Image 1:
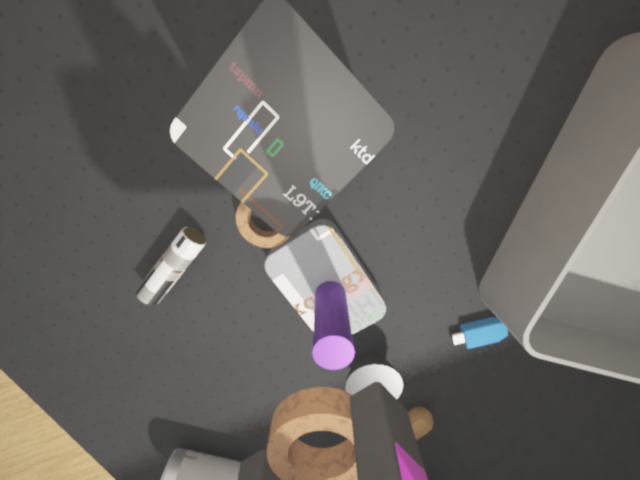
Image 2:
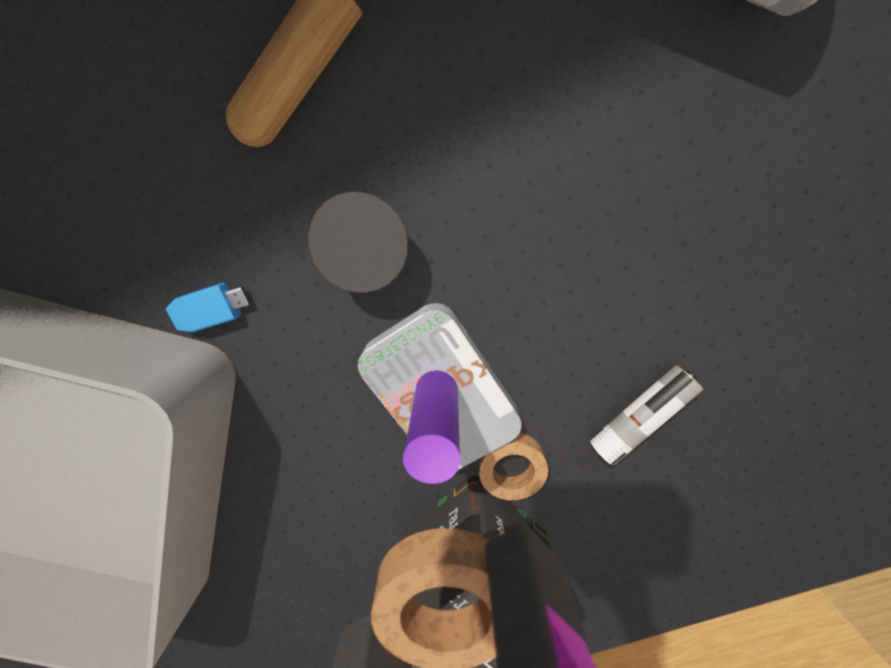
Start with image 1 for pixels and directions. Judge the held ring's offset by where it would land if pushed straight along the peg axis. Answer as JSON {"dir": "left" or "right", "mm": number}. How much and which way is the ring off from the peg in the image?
{"dir": "left", "mm": 4.8}
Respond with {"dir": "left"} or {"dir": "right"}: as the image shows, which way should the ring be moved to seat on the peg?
{"dir": "right"}
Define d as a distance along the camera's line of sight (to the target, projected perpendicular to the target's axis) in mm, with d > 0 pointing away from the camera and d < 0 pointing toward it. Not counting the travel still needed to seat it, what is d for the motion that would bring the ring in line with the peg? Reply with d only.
5.3
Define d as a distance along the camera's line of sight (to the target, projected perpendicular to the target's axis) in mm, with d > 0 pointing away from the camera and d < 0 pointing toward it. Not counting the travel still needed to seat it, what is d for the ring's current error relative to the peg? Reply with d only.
-5.3
